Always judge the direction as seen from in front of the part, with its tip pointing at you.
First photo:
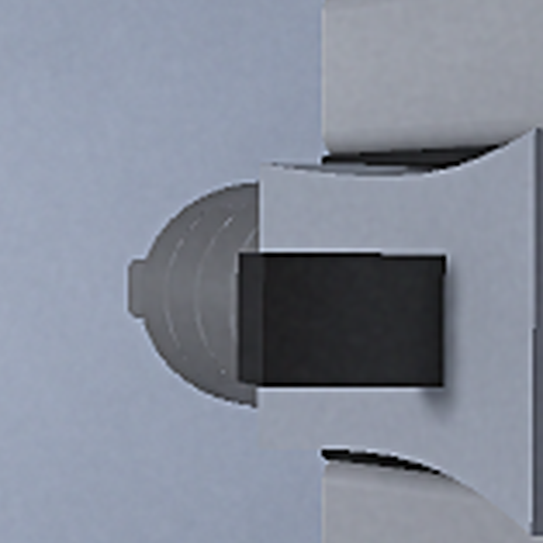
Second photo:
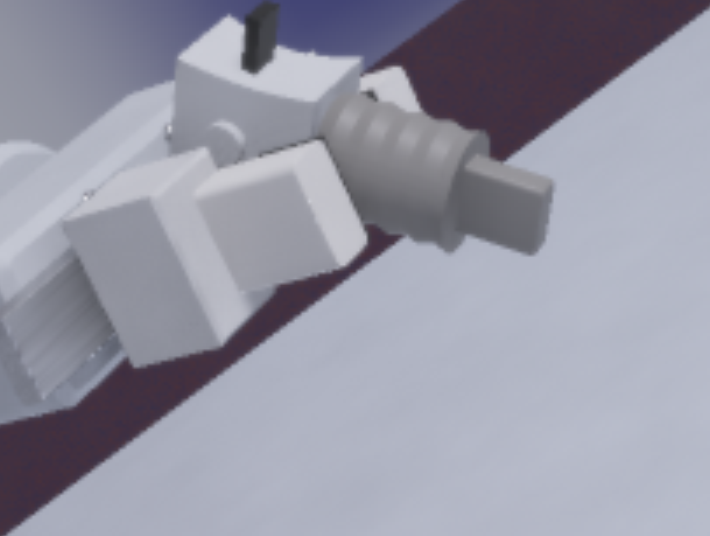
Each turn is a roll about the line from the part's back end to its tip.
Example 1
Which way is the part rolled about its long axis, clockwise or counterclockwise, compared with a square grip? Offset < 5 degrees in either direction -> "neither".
neither
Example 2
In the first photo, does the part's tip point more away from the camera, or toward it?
away
